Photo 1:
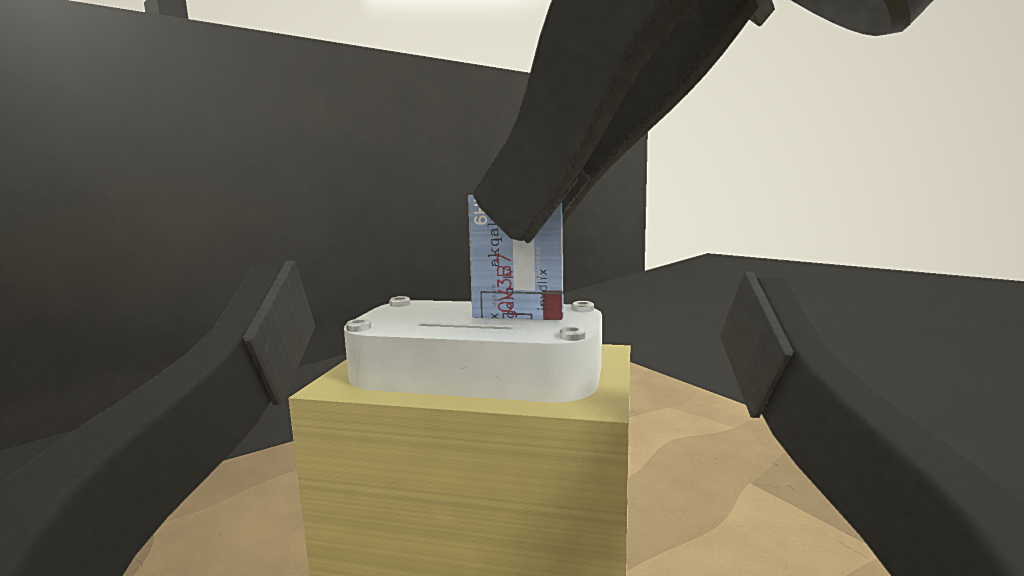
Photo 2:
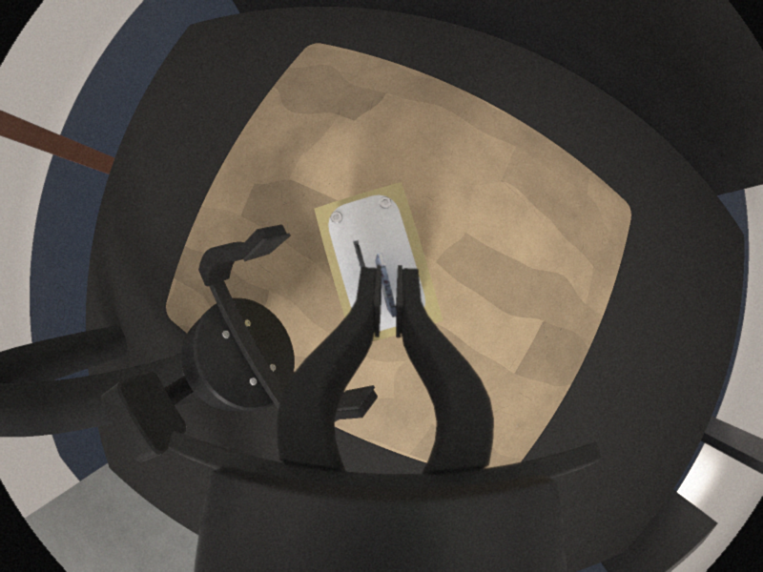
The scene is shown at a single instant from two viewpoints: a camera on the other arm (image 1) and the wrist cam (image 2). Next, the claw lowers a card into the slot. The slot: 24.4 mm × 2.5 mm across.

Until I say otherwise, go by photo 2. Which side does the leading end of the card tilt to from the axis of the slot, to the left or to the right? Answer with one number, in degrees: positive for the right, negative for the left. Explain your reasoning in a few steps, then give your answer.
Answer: Leading end at [383, 284]
30 mm back along its center line: [387, 285]
If it were straight, that would be at [381, 288]
The difference has a component of 5.8 px to the right
At about 2.69 px/mm, that's 5.8 / 2.69 = 2.2 mm
Its tail end leans asin(2.2 / 30) = 4° that way, so its leading end points to the left
So: -4

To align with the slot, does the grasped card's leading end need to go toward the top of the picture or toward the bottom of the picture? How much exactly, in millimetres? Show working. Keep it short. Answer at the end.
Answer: Leading end at [383, 284], slot at [362, 264]
Gap along the axis ≈ 0.4 mm
Pushed straight in, it lands at [383, 284]
Its miss has a component of 19.9 px toward the bottom of the picture
Scale that way ≈ 2.07 px/mm
Offset = 19.9 / 2.07 = 9.6 mm
So: Up, 9.6 mm

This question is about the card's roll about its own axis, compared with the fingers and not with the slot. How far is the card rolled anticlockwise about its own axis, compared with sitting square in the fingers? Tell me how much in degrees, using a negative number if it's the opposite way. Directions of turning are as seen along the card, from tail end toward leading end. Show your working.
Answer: Across its leading end, its midline runs from [377, 260] to [389, 308]
Square in the fingers, that would run from [383, 259] to [382, 309]
So it's rolled about 15° anticlockwise
So: 15

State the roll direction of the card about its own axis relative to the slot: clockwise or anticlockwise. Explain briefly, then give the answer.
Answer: Across its leading end, its midline runs from [377, 260] to [389, 308]
Matched to the slot, that would run from [376, 260] to [390, 308]
So it's rolled about 2° clockwise
So: Clockwise

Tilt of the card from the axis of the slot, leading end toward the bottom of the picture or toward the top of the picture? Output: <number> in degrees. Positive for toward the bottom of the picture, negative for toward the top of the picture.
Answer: 2

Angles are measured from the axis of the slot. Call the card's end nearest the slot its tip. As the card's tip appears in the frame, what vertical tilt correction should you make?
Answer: Tip tilted up
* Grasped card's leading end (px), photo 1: [517, 318]
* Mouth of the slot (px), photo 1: [464, 325]
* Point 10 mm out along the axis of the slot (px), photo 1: [462, 287]
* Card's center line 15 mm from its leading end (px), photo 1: [515, 260]
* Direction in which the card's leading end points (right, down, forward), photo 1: [0.02, 0.99, 0.12]
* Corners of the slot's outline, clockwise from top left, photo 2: [353, 241], [357, 240], [371, 288], [367, 289]
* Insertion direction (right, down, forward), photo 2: [0.01, 0.00, 1.00]
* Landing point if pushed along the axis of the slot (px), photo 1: [517, 319]

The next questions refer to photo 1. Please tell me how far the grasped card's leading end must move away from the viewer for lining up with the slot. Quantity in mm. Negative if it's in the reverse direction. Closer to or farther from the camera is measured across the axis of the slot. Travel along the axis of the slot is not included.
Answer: -3.5
